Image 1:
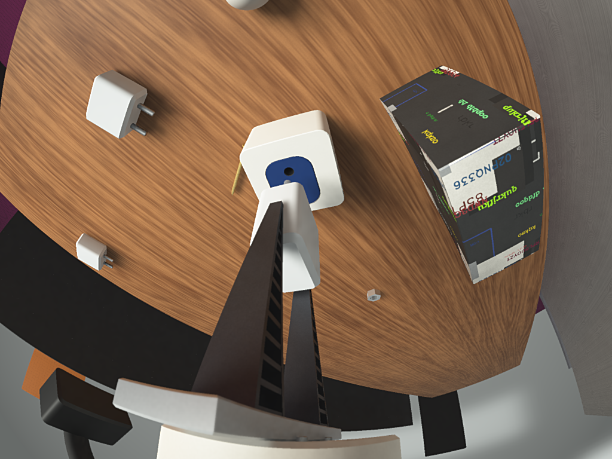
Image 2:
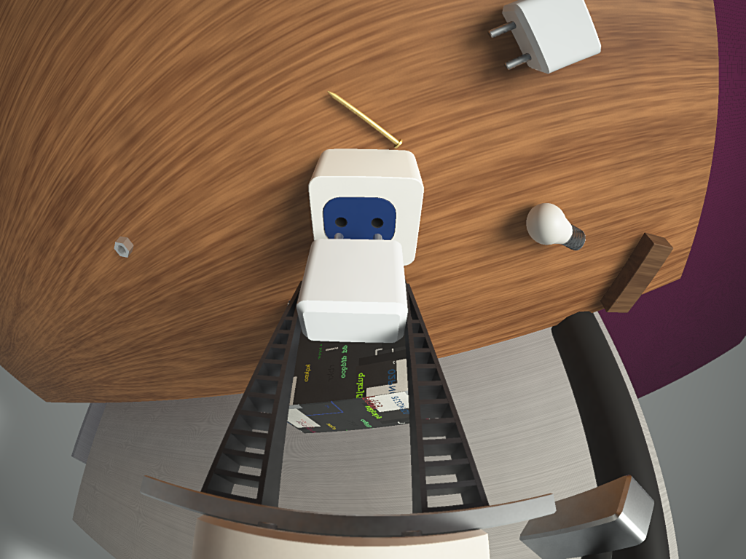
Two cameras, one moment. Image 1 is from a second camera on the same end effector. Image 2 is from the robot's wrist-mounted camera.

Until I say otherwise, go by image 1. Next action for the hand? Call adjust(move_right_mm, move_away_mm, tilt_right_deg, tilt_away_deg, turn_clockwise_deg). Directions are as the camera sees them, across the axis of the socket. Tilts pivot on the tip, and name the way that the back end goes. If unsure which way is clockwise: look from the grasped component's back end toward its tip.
adjust(0.0, 0.0, 0, 0, 0)

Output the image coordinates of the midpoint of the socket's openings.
[293, 183]

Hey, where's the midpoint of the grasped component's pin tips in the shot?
[292, 195]

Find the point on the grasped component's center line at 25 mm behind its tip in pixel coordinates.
[290, 222]

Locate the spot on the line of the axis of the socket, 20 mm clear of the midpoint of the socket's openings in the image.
[291, 202]

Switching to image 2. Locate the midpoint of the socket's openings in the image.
[359, 222]

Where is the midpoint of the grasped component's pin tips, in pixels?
[358, 236]

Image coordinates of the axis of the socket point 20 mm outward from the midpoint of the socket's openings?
[357, 245]

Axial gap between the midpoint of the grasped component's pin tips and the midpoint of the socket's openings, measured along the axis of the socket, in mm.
12.3 mm

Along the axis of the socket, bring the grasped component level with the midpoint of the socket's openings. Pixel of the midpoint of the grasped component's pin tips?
[359, 222]

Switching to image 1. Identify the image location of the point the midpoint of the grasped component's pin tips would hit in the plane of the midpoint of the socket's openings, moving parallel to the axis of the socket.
[293, 183]
